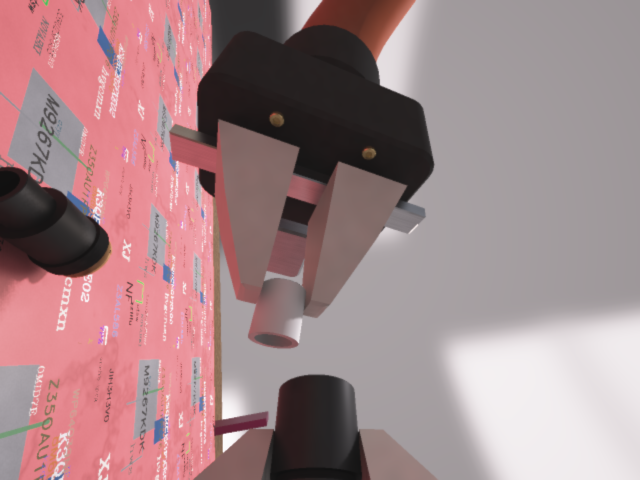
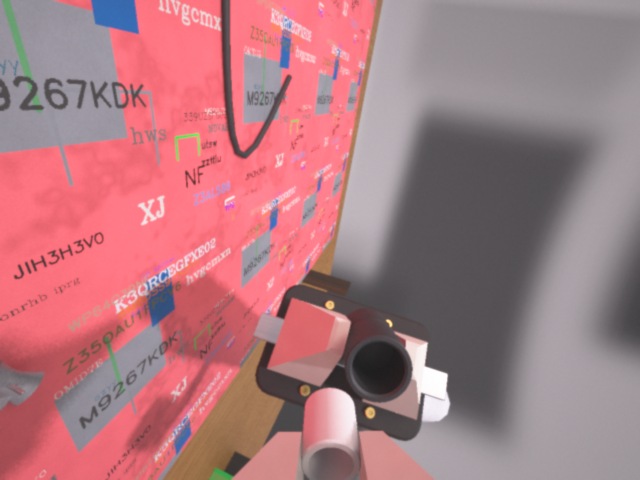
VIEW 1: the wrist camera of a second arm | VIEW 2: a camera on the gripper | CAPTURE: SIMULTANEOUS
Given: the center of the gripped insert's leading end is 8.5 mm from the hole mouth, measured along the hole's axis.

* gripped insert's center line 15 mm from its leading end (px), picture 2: (330, 459)
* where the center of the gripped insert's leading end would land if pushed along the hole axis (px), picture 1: (269, 370)
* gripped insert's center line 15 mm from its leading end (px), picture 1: (283, 292)
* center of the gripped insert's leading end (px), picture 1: (273, 340)
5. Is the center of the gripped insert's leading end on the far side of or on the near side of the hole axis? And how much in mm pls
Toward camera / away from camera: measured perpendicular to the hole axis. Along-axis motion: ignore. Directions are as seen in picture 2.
far side, 5.6 mm
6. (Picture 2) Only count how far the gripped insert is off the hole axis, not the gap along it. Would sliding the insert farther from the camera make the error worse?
Yes
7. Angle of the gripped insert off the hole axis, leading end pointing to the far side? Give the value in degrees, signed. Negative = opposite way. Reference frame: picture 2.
-15
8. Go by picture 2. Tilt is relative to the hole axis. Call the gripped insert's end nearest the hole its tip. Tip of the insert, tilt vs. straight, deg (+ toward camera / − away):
15°
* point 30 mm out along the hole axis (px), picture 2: (401, 431)
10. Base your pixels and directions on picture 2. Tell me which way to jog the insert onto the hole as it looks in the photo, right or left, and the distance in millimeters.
Right, 16.7 millimeters
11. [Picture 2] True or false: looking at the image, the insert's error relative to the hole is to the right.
False
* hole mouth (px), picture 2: (378, 369)
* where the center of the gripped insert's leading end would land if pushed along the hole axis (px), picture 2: (329, 393)
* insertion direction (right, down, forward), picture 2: [0.04, 0.01, 1.00]
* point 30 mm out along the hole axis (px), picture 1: (317, 305)
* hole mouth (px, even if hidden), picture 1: (316, 391)
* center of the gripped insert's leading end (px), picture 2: (329, 408)
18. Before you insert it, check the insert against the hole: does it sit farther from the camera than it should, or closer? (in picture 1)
Closer
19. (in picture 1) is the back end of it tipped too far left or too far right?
right
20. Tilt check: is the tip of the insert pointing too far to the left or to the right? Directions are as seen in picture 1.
left
